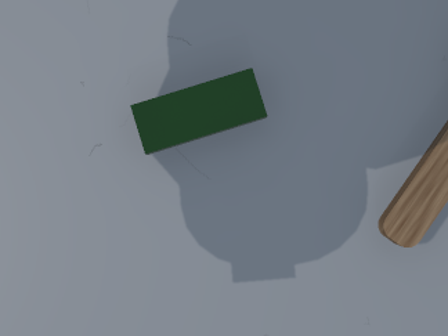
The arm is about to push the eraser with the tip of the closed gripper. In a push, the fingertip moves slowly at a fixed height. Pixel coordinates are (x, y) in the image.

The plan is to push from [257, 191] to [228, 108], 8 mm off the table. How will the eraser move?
It slides, and turns counterclockwise by about 25° (seen from above).
